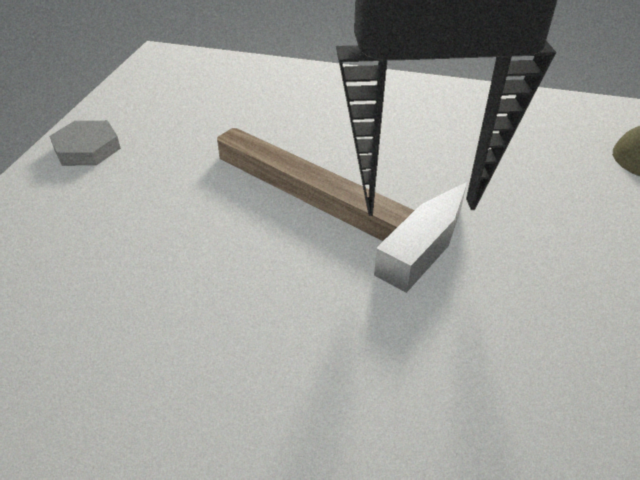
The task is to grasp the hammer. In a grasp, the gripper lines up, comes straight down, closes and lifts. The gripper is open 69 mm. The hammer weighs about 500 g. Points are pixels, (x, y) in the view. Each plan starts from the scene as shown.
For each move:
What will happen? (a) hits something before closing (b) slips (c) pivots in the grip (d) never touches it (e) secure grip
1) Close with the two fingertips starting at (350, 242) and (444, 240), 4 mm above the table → a
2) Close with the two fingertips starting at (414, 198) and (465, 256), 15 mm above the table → e
